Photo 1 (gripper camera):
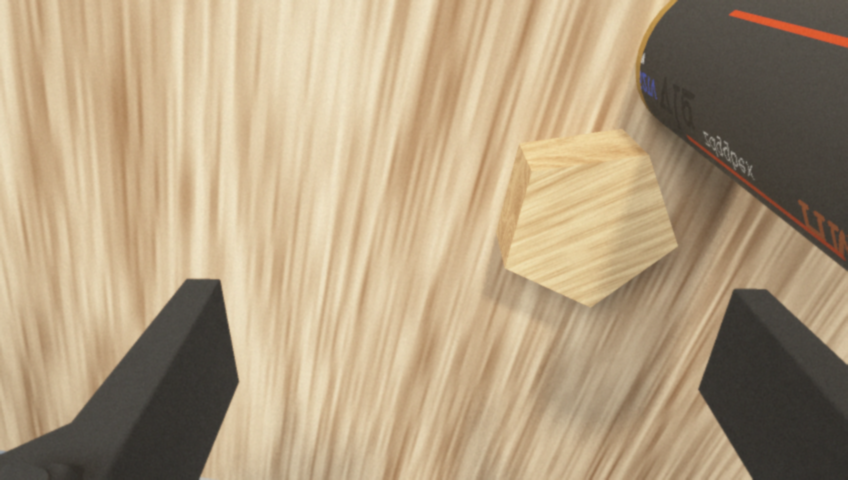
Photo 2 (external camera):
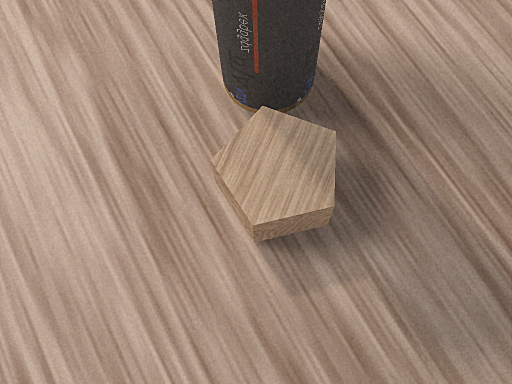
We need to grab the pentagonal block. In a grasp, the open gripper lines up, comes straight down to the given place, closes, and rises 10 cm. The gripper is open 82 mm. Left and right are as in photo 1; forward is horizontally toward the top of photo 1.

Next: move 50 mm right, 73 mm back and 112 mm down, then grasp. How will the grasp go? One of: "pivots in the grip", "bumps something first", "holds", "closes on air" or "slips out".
slips out
